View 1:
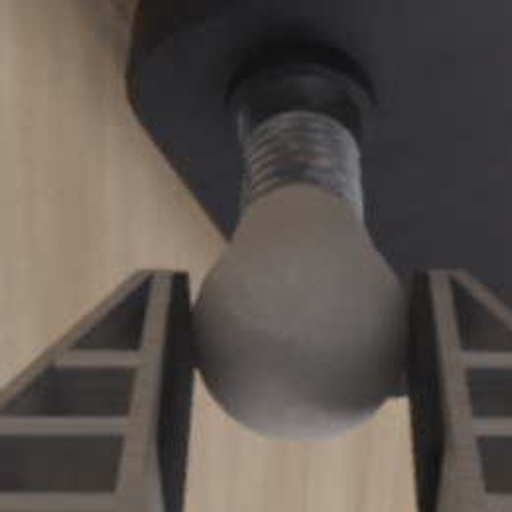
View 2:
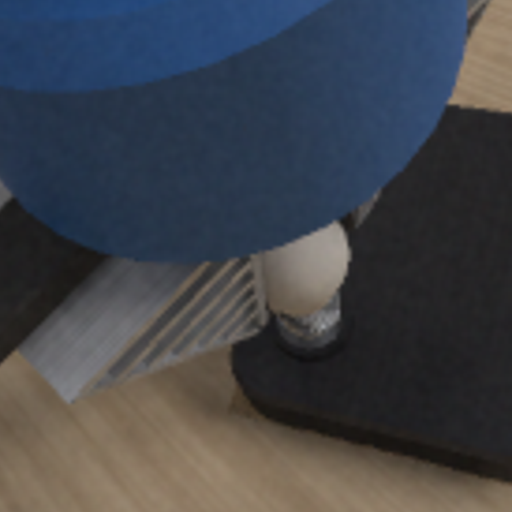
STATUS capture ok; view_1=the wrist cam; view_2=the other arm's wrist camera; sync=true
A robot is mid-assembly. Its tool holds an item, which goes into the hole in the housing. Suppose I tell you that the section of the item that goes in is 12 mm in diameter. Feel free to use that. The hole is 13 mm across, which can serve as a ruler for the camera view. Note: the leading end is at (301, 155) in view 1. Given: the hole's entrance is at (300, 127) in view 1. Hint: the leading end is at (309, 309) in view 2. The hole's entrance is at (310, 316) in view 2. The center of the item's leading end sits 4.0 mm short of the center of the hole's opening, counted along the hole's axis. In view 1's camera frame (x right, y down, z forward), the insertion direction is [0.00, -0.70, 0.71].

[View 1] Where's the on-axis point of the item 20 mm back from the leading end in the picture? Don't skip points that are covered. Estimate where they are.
(300, 294)
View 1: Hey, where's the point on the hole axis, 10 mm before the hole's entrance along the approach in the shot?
(300, 191)
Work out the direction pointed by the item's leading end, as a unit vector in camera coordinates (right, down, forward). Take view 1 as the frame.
[0.00, -0.70, 0.71]
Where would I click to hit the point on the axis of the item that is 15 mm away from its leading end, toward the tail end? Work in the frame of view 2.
(298, 277)
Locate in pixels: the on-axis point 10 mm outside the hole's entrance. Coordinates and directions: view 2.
(303, 296)
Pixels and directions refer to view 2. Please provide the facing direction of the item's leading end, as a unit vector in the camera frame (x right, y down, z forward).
[0.25, 0.43, 0.87]
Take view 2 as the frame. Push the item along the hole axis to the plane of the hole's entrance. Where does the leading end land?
(312, 317)
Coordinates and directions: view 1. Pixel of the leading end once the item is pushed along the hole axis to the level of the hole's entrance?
(301, 130)
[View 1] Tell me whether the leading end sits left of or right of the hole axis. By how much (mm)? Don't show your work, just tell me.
0.1 mm right
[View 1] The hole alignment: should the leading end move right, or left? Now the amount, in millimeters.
0.1 mm left
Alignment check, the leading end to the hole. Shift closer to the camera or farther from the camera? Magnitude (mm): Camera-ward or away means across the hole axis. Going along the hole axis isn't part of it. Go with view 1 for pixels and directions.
0.4 mm closer
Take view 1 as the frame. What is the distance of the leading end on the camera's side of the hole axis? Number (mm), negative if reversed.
-0.4
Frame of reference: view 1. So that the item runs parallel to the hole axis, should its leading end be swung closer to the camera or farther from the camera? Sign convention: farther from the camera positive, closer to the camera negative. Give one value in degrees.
-0.2
